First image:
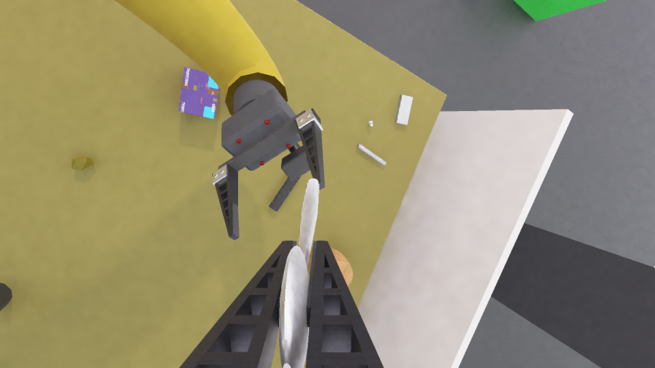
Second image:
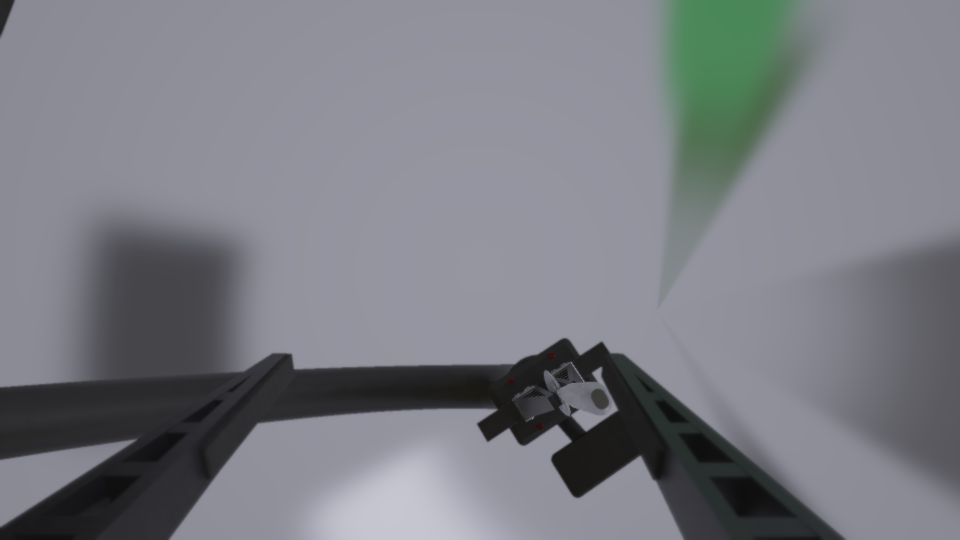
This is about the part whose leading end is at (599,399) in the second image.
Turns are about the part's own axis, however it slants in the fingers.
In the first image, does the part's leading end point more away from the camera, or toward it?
Away
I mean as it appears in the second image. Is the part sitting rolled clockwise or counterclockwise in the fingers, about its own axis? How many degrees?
6° clockwise
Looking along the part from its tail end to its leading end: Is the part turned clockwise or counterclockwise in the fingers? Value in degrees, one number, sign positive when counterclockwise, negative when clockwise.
6
